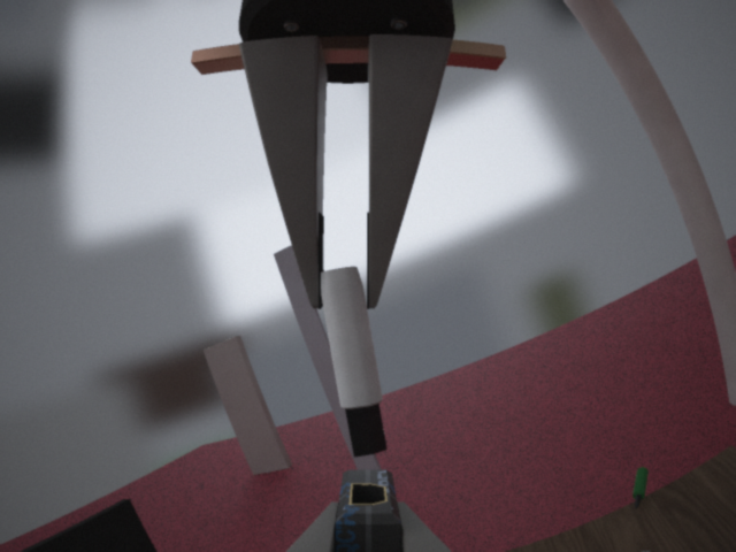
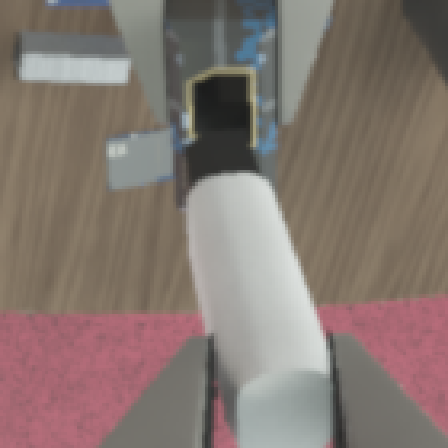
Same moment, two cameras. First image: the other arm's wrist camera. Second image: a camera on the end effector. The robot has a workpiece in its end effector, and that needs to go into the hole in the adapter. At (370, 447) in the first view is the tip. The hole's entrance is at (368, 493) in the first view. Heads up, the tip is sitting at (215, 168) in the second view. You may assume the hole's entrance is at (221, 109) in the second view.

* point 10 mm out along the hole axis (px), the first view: (368, 466)
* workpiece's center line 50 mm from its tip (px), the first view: (343, 293)
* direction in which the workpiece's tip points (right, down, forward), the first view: [0.17, 0.98, -0.12]
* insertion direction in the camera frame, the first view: [0.00, 0.99, -0.10]
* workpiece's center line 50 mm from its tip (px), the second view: (273, 380)
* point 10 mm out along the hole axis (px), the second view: (220, 138)
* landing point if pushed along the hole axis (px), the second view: (217, 119)
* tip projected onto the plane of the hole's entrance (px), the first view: (370, 491)

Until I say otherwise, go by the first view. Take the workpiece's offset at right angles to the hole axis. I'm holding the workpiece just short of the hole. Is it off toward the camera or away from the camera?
It's off away from the camera.

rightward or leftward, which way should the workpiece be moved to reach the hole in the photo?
leftward

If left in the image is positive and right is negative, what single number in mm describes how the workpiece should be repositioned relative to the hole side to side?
+0.7 mm
